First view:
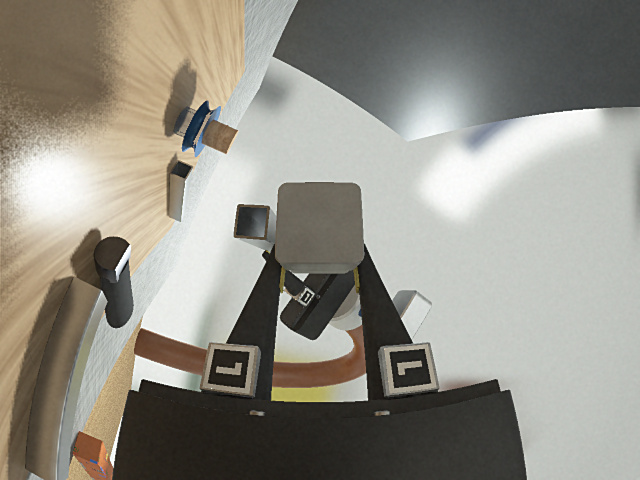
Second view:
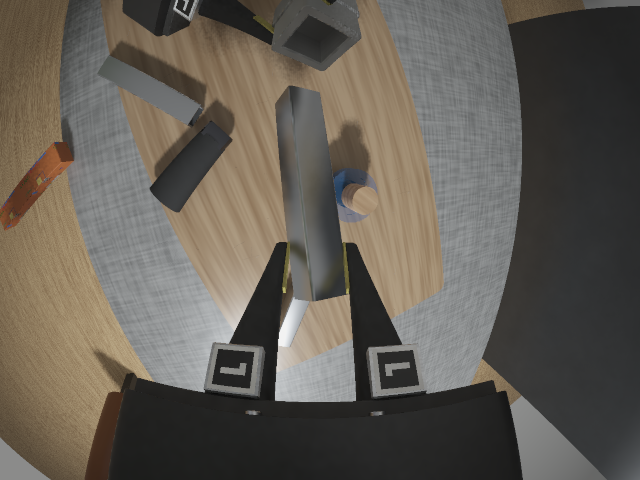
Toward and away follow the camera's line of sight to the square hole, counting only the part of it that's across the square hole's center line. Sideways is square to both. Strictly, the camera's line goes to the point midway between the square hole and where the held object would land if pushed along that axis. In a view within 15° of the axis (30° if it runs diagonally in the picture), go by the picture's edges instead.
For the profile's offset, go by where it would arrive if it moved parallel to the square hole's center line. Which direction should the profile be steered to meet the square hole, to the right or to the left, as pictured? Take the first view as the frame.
It should be steered to the right.
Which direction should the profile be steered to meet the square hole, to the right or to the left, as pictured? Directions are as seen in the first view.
It should be steered to the right.
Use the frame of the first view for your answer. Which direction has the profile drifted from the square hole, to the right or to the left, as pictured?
It has drifted to the left.
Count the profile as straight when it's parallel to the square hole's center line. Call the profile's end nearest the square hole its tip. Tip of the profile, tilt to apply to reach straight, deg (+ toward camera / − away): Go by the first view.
-7°
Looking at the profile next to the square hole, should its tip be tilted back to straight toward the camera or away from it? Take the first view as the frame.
Its tip should be tilted back away from the camera.
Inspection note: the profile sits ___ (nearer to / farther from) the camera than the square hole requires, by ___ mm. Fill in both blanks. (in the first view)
Farther from, 29.9 mm
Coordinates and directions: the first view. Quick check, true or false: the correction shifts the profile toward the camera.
True
